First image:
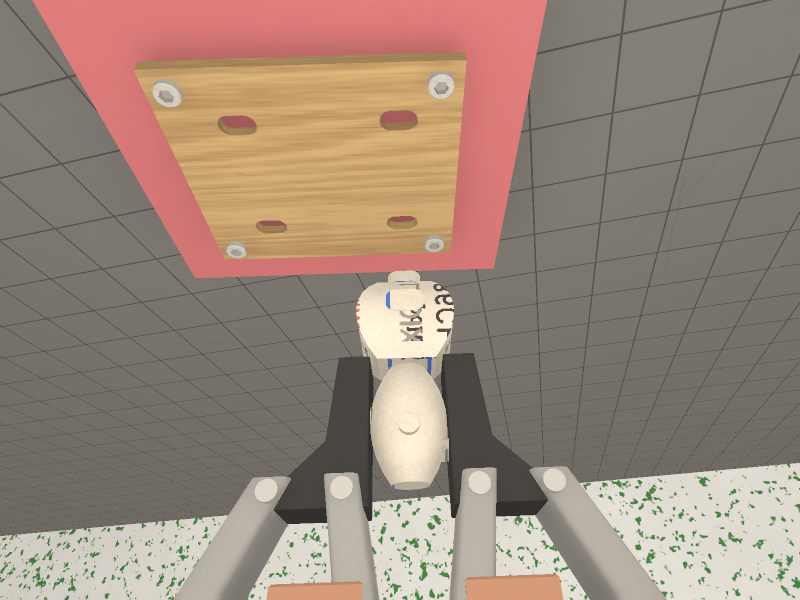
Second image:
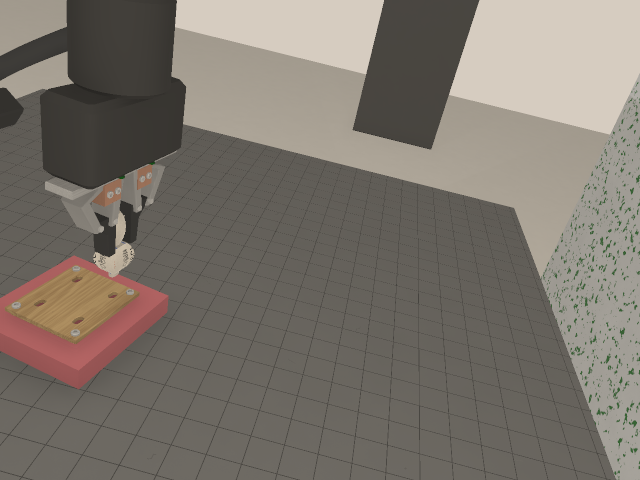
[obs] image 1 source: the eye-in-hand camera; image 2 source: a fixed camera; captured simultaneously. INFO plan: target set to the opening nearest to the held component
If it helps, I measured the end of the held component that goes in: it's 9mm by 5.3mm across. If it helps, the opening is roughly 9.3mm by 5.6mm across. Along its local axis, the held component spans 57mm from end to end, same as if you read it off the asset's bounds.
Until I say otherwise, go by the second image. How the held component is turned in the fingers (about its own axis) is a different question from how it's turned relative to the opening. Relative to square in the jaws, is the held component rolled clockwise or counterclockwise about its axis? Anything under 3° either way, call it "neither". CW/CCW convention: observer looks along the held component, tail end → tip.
neither
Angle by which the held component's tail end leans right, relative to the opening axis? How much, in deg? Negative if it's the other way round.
0
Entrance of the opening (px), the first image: (402, 223)
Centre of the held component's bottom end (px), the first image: (403, 276)
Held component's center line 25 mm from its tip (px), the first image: (406, 354)
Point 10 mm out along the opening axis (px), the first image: (402, 248)
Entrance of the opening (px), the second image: (113, 294)
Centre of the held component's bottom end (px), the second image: (113, 274)
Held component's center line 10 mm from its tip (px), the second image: (113, 264)
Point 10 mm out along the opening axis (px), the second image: (113, 284)
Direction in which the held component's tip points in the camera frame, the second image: [-0.20, 0.85, 0.49]
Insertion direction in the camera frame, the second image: [-0.20, 0.85, 0.49]
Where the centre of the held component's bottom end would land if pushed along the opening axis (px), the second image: (113, 294)
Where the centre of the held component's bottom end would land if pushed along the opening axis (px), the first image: (402, 223)
